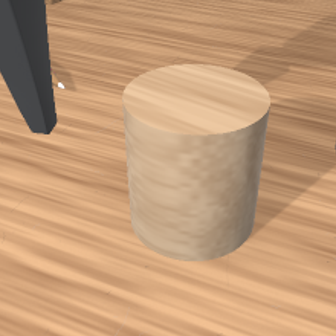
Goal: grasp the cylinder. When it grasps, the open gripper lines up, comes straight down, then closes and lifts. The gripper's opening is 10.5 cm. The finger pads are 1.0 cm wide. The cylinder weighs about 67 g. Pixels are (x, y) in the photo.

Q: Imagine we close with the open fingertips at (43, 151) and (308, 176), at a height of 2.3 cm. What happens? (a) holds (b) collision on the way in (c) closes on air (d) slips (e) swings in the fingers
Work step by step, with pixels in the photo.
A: Way in: clear.
The fingers overlap it by 3.3 cm from their tips.
Width at the pads: 5.0 cm
Once gripped, the pads press on it head-on.
Weight: about 67 g
Center of mass: (194, 160), 0.3 cm horizontally from the middle of where it's gripped
The pads can hold that.
Answer: a
